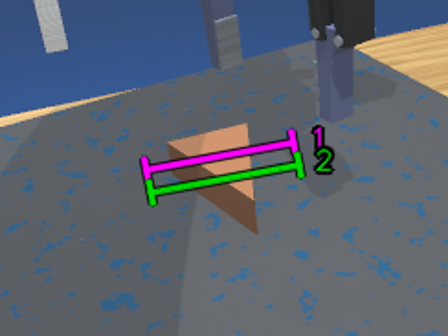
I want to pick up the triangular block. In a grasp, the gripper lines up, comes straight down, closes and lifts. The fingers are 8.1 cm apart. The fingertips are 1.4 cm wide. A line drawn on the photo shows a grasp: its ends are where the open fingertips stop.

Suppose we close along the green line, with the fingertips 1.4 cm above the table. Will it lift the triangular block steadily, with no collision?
Yes
